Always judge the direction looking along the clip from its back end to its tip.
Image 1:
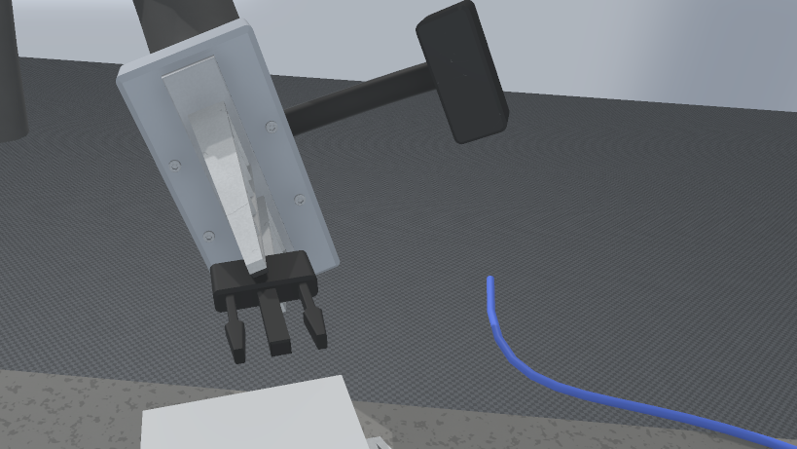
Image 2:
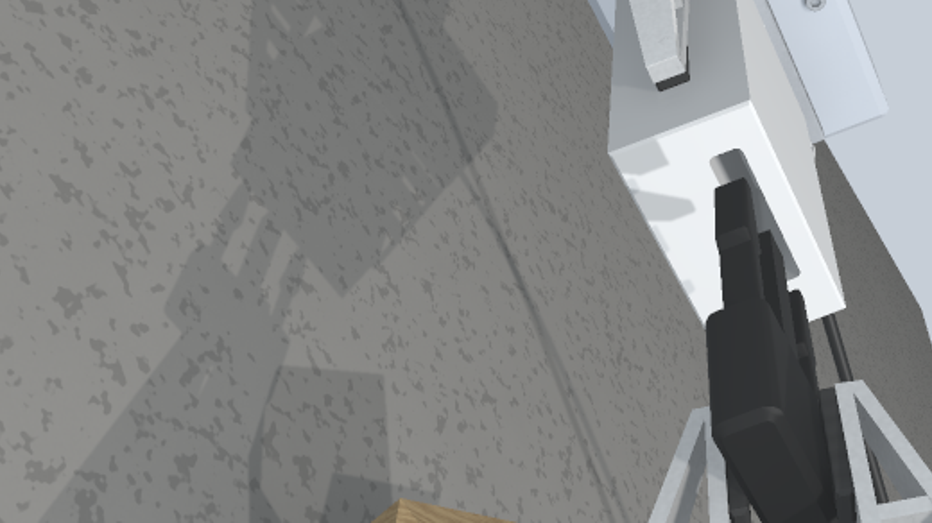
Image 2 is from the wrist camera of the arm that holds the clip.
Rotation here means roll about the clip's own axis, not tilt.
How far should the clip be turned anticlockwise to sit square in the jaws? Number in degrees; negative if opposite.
-14.9
